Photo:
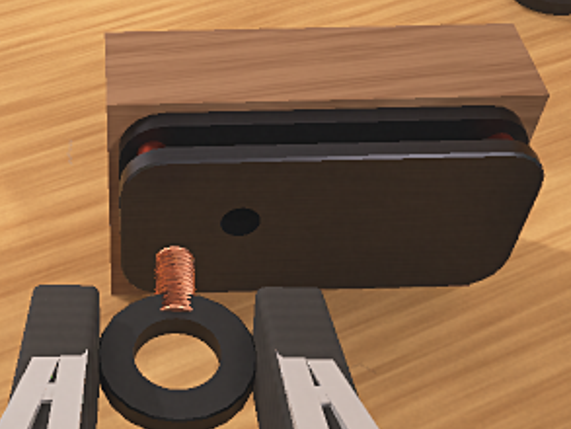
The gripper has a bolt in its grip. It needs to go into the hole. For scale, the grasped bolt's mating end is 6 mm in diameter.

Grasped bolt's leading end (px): [174, 258]
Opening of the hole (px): [240, 222]
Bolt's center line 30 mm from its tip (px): [178, 427]
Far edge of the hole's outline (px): [241, 235]
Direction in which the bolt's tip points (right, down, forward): [0.02, -0.76, 0.65]
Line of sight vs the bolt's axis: 47.9°
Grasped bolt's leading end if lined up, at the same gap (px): [247, 268]
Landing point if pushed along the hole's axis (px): [170, 212]
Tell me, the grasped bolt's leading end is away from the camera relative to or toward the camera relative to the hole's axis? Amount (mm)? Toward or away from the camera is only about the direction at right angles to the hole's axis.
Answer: Toward, 4 mm
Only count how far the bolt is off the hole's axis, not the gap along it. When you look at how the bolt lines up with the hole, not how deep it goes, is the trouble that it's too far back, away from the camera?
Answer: No
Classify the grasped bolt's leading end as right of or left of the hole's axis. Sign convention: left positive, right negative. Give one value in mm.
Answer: 11
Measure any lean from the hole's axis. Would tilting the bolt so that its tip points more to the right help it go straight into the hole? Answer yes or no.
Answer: no
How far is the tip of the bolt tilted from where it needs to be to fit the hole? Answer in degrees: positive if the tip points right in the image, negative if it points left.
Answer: +2.7°
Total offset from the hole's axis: 12 mm
